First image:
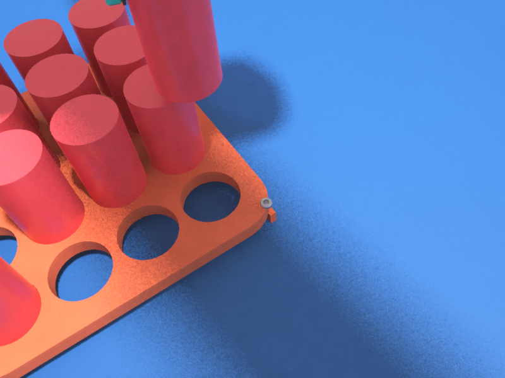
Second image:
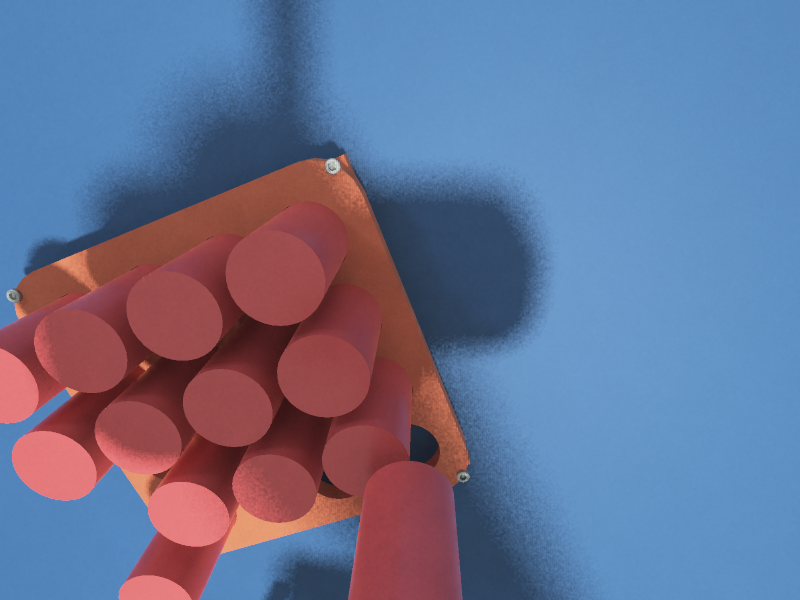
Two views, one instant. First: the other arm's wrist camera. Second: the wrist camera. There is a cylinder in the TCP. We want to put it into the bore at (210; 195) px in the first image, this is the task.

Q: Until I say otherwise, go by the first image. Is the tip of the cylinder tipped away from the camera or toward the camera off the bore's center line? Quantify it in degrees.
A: 0.0 deg

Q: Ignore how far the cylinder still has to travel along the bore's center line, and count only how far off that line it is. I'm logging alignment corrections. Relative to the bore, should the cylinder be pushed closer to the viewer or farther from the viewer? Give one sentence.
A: It should be pushed closer to the viewer.

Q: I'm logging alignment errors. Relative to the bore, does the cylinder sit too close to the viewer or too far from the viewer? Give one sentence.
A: It sits too far from the viewer.
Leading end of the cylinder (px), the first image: x=188, y=78
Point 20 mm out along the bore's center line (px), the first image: x=203, y=169
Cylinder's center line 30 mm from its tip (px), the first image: x=172, y=11
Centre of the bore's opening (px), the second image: x=406, y=452
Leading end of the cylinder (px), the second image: x=409, y=497
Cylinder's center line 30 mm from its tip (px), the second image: x=405, y=586
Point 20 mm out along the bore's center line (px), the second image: x=405, y=486
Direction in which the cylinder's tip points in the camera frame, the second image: [0.04, -0.35, 0.94]
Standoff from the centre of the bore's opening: 50.6 mm
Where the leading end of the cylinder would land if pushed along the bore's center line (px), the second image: x=412, y=405
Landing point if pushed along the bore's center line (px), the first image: x=207, y=157

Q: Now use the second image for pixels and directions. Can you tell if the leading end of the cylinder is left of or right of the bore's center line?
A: Right
